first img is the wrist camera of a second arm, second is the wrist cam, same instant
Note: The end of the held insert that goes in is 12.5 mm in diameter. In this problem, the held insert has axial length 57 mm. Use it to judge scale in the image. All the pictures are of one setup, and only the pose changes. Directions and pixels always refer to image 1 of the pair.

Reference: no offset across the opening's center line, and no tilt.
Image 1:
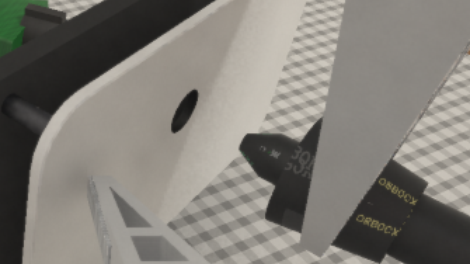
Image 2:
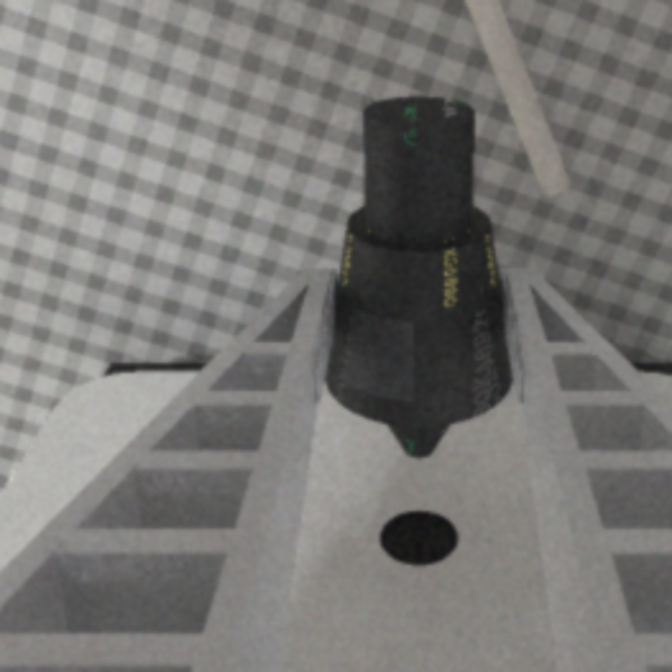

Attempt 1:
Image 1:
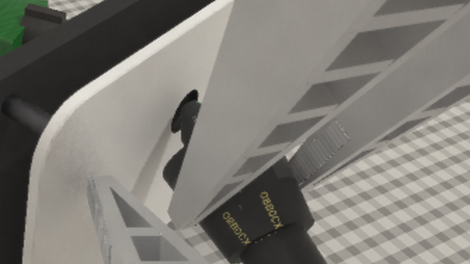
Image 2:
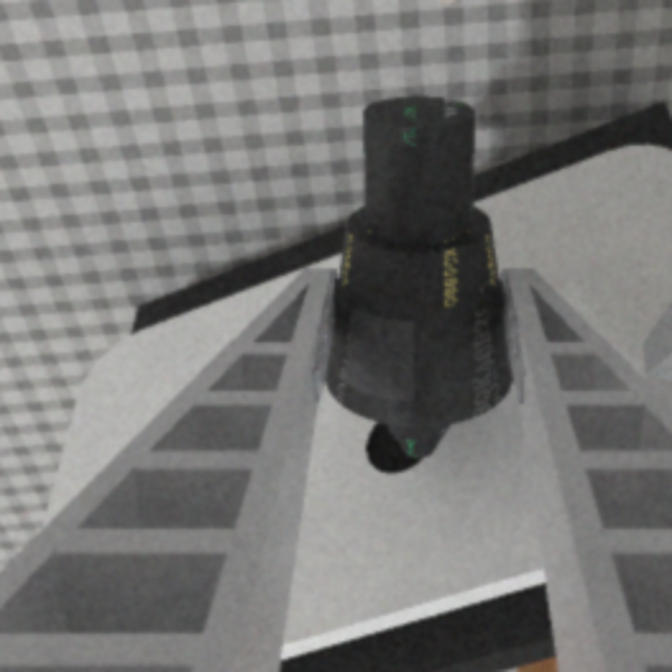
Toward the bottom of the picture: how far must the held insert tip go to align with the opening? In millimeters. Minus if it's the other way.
+2
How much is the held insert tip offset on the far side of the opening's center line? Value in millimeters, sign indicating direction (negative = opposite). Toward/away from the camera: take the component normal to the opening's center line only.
-6
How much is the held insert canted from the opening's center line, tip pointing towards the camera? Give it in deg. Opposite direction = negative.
-9.1
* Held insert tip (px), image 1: (189, 106)
